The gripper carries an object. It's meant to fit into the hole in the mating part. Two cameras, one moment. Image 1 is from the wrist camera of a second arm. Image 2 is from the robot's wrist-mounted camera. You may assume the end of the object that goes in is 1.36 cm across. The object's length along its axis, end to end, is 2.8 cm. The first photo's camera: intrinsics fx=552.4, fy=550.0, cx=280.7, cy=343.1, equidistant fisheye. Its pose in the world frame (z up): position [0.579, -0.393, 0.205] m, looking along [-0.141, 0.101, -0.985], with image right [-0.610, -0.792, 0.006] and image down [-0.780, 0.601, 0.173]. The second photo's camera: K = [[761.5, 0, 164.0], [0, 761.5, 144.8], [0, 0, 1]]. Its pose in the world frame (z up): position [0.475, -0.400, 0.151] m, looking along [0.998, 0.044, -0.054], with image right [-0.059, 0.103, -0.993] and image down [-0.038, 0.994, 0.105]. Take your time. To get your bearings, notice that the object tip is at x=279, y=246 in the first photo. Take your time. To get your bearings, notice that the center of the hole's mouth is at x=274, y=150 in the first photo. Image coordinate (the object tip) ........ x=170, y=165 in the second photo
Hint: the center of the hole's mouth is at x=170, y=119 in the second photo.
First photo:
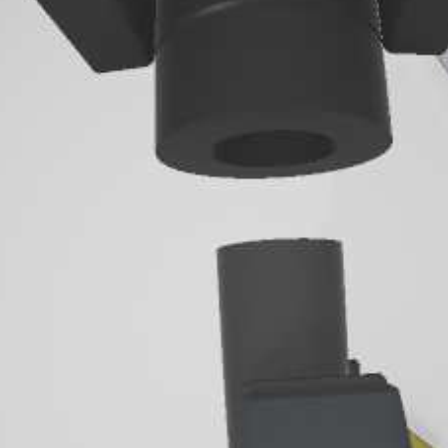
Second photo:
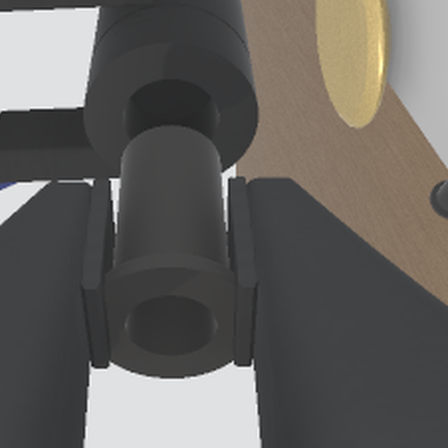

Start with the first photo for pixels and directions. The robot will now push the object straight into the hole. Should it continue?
Yes. It's lined up and straight, so push it straight in.
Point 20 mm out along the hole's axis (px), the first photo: x=283, y=330
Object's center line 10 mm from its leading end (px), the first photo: x=284, y=338
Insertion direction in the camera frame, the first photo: [-0.05, -1.00, -0.06]
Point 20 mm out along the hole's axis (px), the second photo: x=170, y=209
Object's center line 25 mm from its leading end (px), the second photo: x=171, y=306
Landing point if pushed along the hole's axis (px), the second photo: x=170, y=119
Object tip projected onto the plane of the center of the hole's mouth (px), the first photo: x=274, y=150
